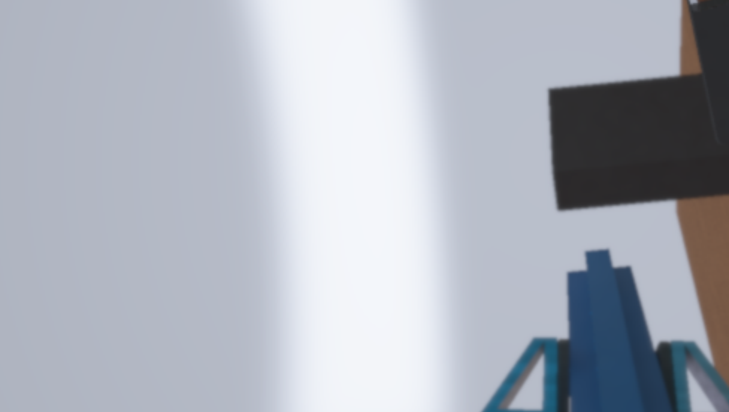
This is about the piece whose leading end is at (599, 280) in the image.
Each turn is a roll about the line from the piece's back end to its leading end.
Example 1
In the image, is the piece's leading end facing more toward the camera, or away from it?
away
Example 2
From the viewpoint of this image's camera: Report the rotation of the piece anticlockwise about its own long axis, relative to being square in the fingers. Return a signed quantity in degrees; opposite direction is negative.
+7
